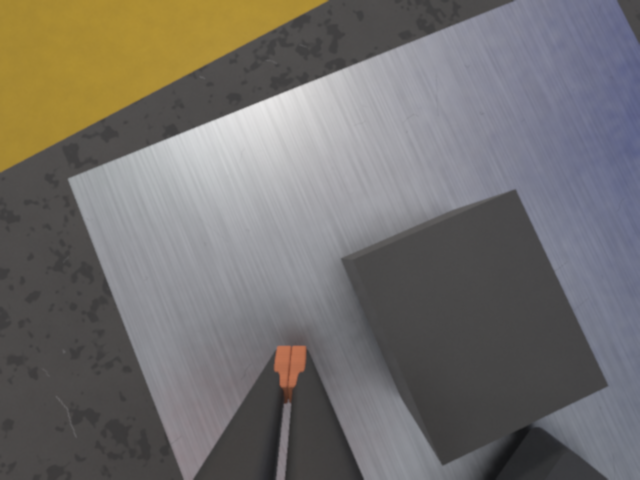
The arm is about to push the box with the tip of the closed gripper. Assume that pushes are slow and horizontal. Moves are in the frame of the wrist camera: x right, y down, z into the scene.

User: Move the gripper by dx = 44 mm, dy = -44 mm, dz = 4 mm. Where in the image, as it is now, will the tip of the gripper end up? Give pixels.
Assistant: [386, 257]

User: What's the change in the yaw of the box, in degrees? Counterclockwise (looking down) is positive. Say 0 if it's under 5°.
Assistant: -22

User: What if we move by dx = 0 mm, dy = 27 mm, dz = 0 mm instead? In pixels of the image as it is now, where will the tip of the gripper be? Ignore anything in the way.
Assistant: [292, 411]

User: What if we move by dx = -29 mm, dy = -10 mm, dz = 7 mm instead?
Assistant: [233, 327]

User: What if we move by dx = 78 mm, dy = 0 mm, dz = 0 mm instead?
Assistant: [460, 353]

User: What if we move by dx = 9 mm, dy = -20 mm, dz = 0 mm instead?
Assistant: [311, 310]

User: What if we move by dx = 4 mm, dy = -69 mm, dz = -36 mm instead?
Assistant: [292, 188]
